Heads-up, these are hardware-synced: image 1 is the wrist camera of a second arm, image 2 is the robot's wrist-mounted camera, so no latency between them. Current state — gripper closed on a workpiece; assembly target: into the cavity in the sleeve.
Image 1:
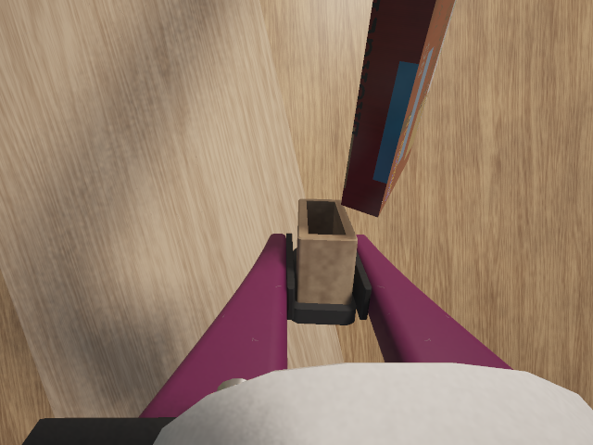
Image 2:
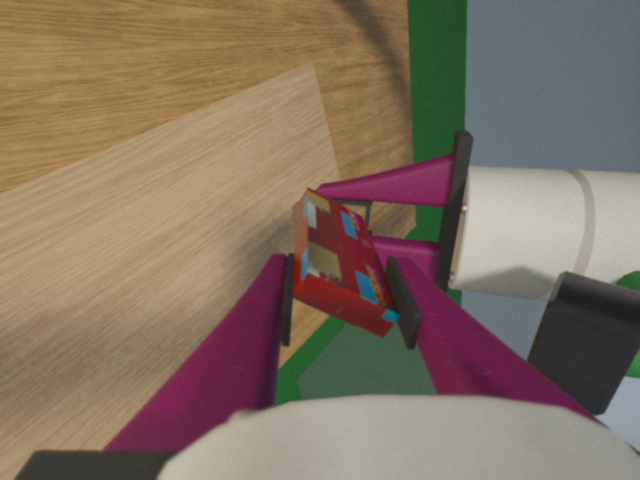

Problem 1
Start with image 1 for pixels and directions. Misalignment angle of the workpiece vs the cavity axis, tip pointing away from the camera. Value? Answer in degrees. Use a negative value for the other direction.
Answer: 21.3
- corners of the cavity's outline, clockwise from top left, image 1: [306, 200], [334, 201], [346, 235], [308, 234]
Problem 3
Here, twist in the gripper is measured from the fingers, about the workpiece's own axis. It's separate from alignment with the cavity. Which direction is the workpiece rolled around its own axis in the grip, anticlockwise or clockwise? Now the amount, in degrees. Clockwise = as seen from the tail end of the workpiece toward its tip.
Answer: 26.9 deg clockwise
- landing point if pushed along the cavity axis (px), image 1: [371, 225]
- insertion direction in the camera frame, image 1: [-0.02, 0.94, 0.35]
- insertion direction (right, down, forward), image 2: [0.35, -0.38, 0.86]
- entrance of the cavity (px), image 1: [323, 215]
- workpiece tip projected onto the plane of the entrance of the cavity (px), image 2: [338, 201]
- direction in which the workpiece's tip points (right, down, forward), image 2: [-0.01, -0.41, 0.91]
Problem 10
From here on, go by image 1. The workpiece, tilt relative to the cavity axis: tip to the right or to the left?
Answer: left
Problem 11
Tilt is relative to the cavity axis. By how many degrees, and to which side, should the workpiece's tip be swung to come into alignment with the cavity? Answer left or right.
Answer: 3.7 degrees, right
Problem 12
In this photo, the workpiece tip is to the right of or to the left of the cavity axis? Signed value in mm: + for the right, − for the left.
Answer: 14.4
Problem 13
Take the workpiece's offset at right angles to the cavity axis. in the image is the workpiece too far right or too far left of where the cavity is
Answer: too far right
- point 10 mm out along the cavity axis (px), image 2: [316, 231]
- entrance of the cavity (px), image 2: [322, 224]
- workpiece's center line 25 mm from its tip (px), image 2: [334, 232]
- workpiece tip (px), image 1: [377, 181]
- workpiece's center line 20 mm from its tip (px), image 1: [394, 109]
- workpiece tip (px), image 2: [330, 210]
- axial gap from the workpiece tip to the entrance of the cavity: 13.0 mm
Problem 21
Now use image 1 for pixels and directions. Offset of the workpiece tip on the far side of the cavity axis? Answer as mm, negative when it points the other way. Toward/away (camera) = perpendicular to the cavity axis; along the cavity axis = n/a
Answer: -5.2
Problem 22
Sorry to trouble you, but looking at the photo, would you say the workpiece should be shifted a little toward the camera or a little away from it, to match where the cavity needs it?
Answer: away
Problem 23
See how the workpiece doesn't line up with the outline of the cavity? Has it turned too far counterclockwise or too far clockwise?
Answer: clockwise
